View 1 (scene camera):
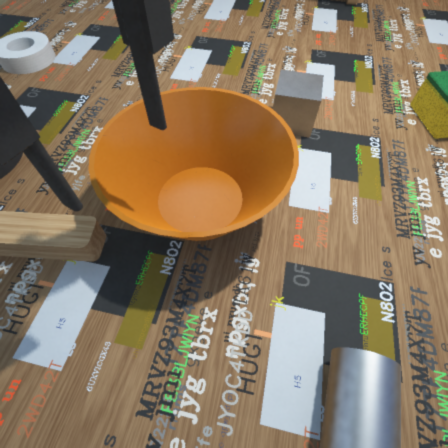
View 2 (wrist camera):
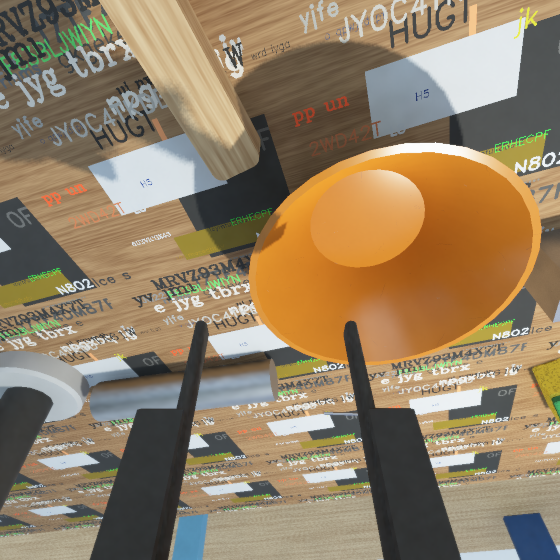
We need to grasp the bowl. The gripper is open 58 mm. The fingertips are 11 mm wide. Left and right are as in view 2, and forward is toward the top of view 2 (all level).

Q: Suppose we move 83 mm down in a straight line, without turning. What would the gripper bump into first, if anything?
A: Nothing
